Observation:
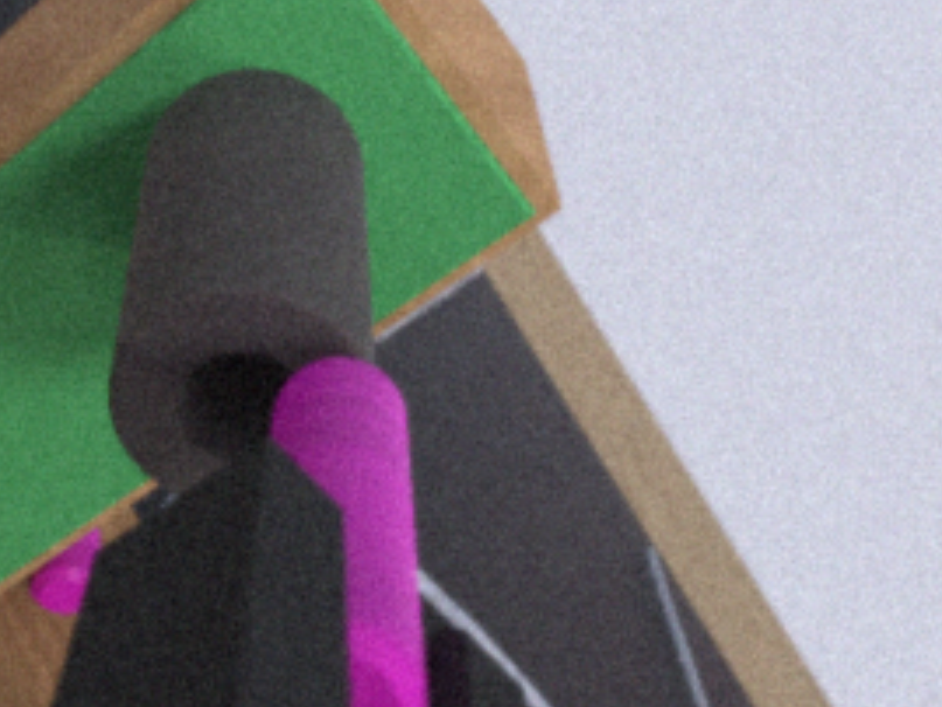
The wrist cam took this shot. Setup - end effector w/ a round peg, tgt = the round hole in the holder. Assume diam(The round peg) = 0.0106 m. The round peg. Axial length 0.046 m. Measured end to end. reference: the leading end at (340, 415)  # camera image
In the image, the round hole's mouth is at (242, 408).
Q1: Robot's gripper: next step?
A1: Swing the round peg's back end 2° right and 15° to the far side, pivoting on its leading end. Shift the round peg 8.0 mm left and 2.1 mm to the far side. Then push it straight in.
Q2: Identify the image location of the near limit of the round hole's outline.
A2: (242, 351)
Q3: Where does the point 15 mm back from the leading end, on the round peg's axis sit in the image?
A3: (337, 488)
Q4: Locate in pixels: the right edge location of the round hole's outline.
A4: (308, 409)
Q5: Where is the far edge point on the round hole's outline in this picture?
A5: (243, 461)
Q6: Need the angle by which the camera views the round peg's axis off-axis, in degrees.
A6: 20°
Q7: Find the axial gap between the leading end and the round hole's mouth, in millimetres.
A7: 3.8 mm
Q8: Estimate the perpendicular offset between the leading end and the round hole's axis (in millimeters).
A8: 8.2 mm
